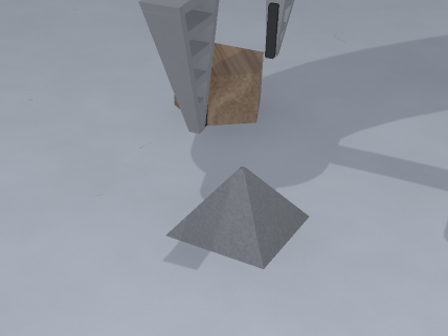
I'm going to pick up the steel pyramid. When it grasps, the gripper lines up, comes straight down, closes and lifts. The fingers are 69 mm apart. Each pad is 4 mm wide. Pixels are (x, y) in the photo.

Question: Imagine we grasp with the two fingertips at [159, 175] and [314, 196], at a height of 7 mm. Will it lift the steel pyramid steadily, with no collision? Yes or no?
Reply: No
